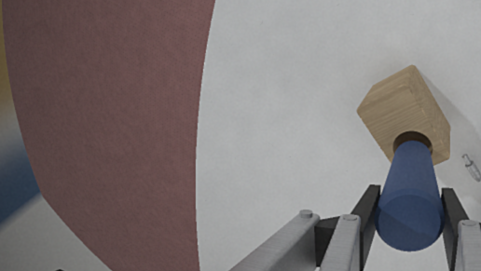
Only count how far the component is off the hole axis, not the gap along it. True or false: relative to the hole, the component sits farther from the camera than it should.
True
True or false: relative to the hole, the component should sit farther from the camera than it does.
False
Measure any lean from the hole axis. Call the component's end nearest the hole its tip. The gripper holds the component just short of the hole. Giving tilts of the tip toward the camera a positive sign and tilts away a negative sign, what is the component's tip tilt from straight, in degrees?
-21°
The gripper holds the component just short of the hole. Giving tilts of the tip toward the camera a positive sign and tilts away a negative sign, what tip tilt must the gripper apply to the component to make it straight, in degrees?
+21°
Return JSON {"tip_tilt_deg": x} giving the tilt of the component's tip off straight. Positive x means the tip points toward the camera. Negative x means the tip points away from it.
{"tip_tilt_deg": -21}
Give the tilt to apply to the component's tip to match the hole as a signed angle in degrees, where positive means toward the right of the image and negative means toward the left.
+2°
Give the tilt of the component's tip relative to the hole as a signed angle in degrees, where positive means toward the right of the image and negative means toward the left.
-2°
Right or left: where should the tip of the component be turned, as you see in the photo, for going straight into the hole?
right
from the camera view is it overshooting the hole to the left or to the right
to the right
